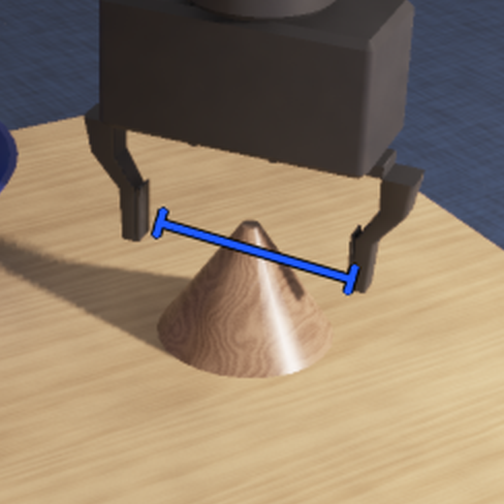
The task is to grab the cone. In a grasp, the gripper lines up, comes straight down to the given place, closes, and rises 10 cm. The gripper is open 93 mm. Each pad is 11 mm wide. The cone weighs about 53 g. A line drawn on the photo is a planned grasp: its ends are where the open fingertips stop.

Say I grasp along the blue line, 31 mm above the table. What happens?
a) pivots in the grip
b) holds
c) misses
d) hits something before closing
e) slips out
e
